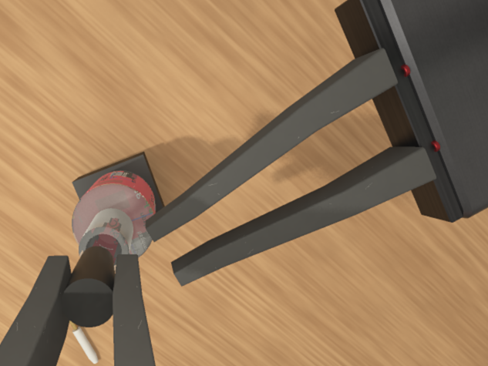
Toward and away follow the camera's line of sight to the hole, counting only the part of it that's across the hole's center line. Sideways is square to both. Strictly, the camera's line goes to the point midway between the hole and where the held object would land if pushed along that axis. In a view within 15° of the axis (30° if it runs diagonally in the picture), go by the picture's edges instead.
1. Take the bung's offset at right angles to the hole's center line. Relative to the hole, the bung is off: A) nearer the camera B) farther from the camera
A
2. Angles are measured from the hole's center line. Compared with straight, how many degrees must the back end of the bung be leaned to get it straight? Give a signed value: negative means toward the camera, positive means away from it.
+2°
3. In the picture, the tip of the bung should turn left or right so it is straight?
right
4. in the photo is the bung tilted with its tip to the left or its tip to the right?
left
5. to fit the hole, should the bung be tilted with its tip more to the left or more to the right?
right
